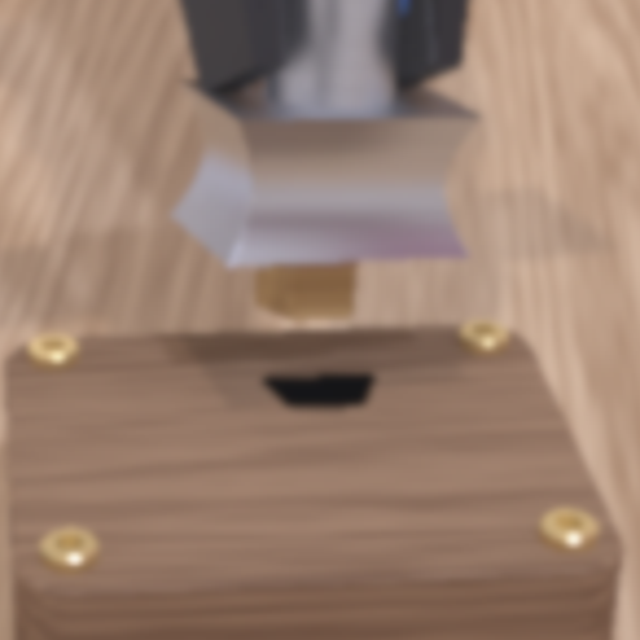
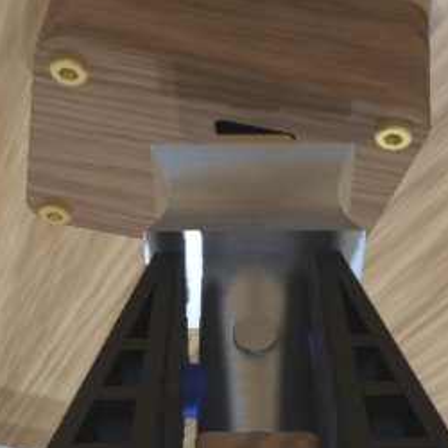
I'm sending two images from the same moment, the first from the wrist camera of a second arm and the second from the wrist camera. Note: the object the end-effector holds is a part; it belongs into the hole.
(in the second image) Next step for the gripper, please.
Tilt the part's tail end 5 degrees to the left and 9 degrees further from the camera, pivoting on its leading end. Turn it 12 degrees clockwise, as seen from its tail end. Move the part 6.3 mm further from the camera. Then guide it straight in.
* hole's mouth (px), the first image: (322, 391)
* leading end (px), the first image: (311, 311)
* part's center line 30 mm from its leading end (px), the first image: (333, 39)
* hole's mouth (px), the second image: (251, 141)
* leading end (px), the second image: (252, 151)
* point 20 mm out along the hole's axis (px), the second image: (238, 253)
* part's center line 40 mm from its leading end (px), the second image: (255, 391)
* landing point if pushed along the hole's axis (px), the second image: (256, 116)
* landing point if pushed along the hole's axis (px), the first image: (309, 363)
